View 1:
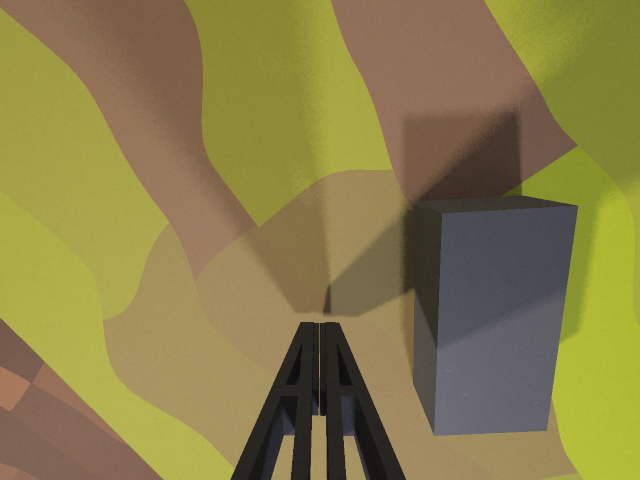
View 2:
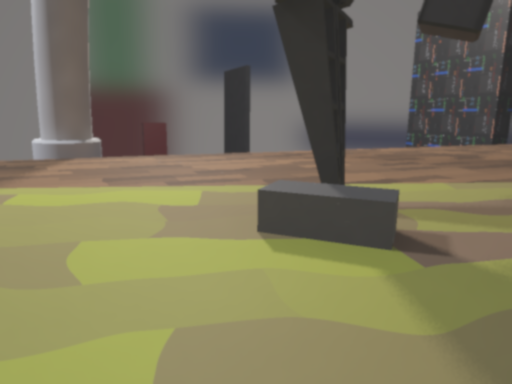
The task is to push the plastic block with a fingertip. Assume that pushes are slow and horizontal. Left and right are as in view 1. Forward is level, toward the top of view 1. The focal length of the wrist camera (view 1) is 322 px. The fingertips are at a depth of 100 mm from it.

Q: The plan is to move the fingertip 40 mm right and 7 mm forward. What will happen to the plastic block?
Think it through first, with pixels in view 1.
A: The push goes from (319, 334) to (451, 312).
In view 1, it goes mostly right.
The center of mass is at (479, 312). Projected to the push's height, it's at (474, 307).
The push's line passes through the center of mass.
Pushing right, through the center of mass, slides it with almost no turn.
Answer: It slides along with almost no turn.
